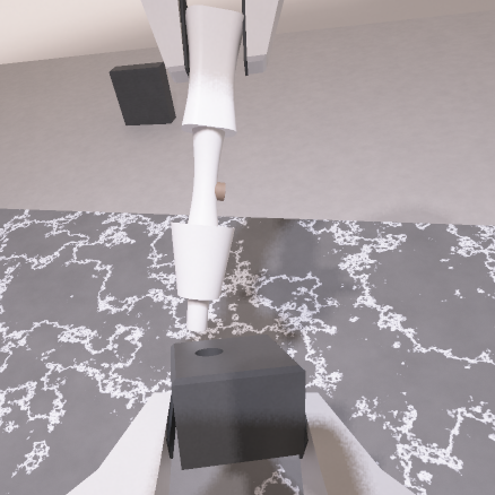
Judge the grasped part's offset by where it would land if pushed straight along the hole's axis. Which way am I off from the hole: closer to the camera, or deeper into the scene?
Deeper into the scene.
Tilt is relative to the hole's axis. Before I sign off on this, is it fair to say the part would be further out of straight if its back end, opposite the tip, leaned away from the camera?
No
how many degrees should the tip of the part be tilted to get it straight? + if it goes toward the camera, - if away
+2°
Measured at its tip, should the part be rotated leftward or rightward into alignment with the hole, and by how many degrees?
Rightward, 9°
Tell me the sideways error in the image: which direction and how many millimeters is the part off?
Left, 3.1 mm
